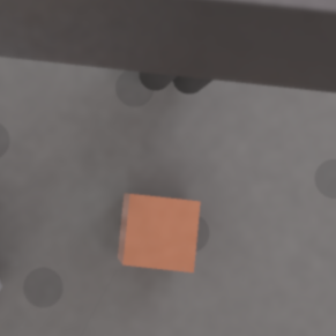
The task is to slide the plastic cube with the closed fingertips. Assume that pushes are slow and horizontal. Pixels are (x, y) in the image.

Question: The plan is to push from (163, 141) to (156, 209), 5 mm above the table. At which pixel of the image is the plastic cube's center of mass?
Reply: (157, 230)

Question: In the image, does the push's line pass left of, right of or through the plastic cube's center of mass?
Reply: Through it

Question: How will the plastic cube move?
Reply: It slides along with almost no turn.
